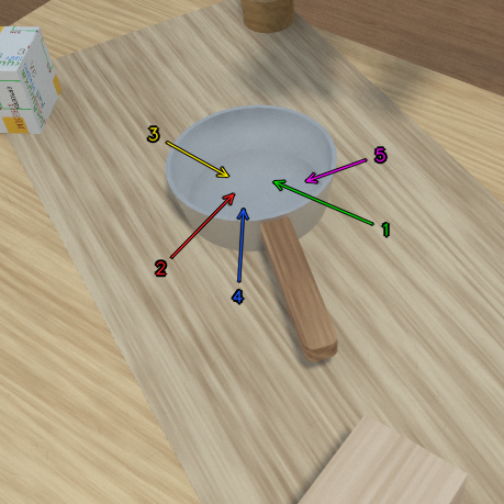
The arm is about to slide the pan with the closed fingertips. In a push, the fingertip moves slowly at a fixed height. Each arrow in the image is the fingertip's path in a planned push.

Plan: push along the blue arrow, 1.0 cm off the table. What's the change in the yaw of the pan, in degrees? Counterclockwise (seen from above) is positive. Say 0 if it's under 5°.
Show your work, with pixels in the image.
The push goes from (239, 281) to (243, 209).
In the image, it goes mostly up.
The center of mass is at (257, 192). Projected to the push's height, it's at (258, 196).
The push's line passes left of the center of mass.
Pushing up, left of the center of mass, turns it clockwise.
Answer: -17
